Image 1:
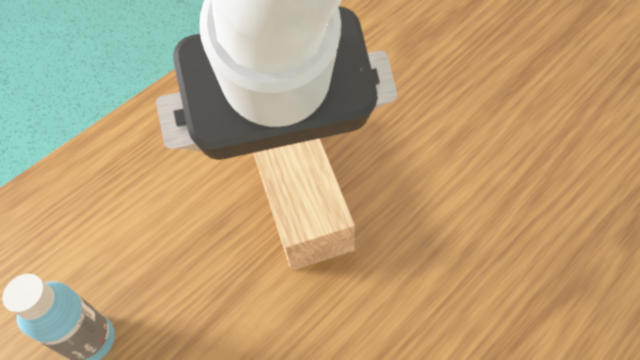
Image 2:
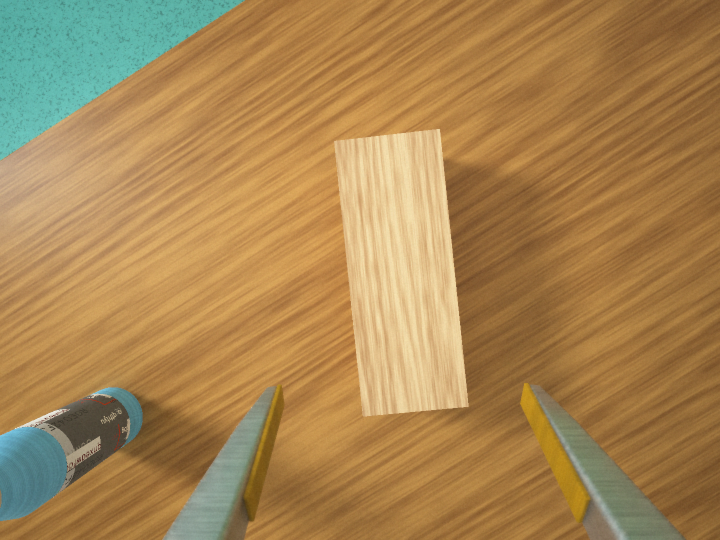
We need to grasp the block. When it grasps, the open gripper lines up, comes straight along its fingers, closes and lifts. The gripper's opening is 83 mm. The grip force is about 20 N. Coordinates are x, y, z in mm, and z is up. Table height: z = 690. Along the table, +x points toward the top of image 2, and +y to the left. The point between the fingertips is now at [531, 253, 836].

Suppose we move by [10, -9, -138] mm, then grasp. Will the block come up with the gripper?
Yes.

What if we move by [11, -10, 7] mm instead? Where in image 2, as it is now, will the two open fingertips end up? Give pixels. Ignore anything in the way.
[307, 370] and [560, 368]

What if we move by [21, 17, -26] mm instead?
[258, 322] and [456, 320]
